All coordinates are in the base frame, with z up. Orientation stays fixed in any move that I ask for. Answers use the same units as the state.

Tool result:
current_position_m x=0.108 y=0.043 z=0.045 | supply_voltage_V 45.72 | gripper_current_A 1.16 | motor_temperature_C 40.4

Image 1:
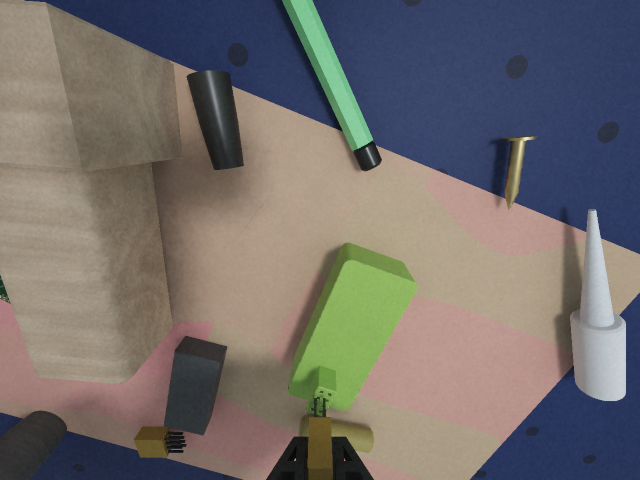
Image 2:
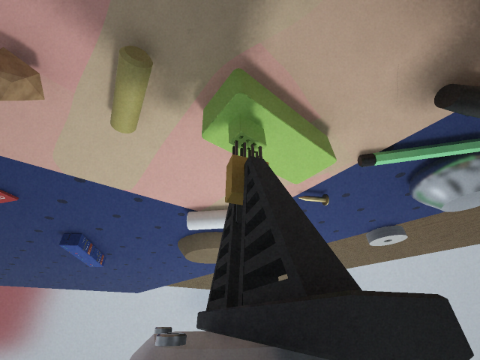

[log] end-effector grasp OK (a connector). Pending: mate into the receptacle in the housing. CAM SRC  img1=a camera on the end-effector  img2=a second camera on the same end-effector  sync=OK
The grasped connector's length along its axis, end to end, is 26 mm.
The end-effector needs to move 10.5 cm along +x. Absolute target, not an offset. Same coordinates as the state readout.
x=0.213 y=0.043 z=0.045
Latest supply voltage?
45.72 V
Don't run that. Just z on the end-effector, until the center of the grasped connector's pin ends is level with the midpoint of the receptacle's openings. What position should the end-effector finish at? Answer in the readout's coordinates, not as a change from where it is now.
x=0.108 y=0.043 z=0.043
